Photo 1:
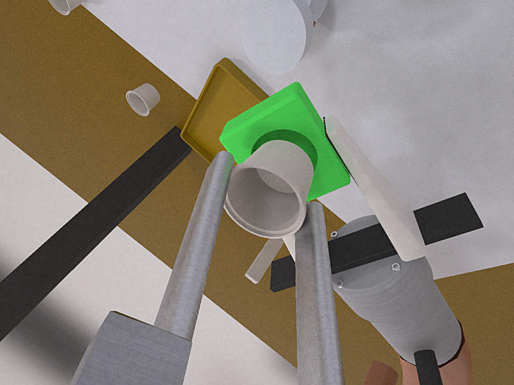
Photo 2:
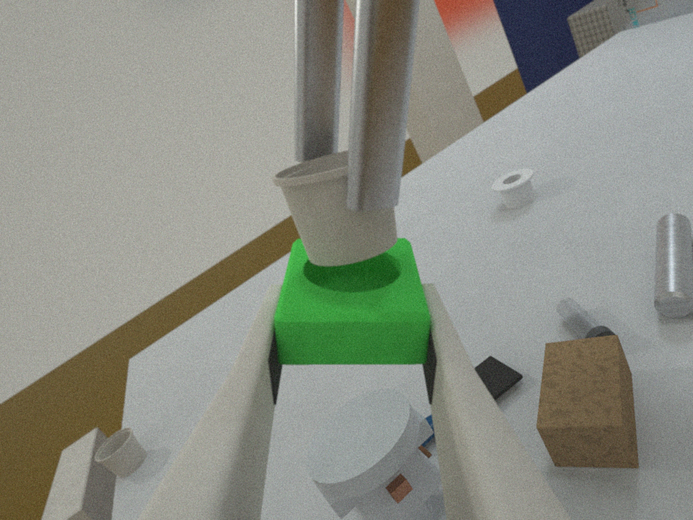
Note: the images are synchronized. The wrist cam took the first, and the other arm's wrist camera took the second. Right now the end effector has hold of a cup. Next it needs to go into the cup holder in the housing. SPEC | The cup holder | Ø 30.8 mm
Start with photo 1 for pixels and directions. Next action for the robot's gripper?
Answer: Tilt the cup's rear end 15 degrees to the right and 3 degrees nearer to the camera, pivoting on its leading end. Then guide it straight in.
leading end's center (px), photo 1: (283, 167)
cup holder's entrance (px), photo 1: (283, 159)
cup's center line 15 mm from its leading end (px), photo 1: (271, 186)
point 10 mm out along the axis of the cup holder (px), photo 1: (282, 171)
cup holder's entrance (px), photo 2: (352, 267)
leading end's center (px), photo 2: (353, 247)
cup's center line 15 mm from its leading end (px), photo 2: (341, 200)
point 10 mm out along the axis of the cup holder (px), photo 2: (352, 238)
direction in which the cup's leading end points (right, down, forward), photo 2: [0.23, 0.92, 0.32]
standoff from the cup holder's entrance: 7 mm
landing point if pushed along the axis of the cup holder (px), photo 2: (353, 267)
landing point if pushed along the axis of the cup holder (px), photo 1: (284, 159)
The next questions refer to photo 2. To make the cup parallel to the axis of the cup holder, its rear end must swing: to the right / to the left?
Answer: right
